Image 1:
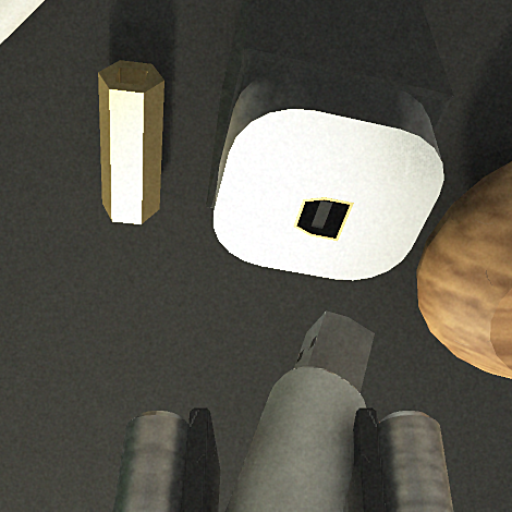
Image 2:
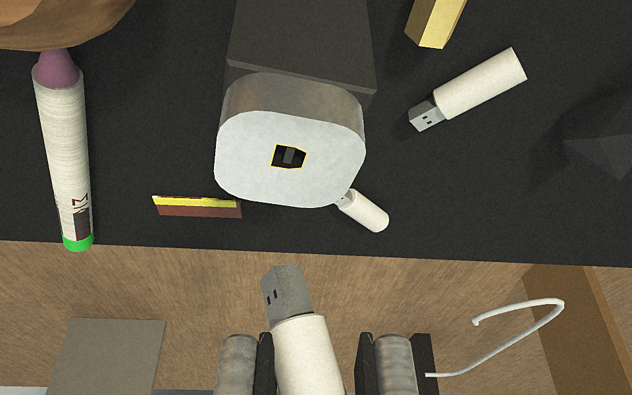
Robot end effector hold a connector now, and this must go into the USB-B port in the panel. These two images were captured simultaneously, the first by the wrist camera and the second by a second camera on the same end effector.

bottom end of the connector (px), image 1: [338, 333]
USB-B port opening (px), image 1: [321, 217]
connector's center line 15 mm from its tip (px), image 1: [312, 418]
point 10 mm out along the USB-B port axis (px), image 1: [324, 257]
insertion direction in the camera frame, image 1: [0.00, -0.63, 0.77]
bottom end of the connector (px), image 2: [280, 271]
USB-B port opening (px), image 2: [288, 157]
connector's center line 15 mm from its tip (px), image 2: [298, 338]
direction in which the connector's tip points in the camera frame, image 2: [-0.28, -0.84, 0.47]
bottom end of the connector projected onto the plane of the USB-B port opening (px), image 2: [286, 168]
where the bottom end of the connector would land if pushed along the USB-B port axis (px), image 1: [328, 199]
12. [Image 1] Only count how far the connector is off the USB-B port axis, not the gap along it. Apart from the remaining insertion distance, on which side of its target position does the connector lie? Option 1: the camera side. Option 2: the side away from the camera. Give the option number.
1
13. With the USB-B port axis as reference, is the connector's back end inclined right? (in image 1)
no
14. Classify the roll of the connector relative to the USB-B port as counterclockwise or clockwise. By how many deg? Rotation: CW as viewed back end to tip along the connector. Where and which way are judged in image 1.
13 degrees clockwise
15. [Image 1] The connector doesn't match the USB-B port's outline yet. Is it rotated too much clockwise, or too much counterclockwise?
It's rotated too much clockwise.
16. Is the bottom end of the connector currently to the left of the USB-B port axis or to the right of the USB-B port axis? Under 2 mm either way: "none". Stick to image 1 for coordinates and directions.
none
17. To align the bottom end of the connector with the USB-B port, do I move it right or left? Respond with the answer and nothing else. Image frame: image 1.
left
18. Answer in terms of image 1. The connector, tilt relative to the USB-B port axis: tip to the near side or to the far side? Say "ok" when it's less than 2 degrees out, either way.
far side
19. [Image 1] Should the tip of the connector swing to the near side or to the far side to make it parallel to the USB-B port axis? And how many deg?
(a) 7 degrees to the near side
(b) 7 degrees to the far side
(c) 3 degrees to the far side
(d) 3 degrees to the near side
a
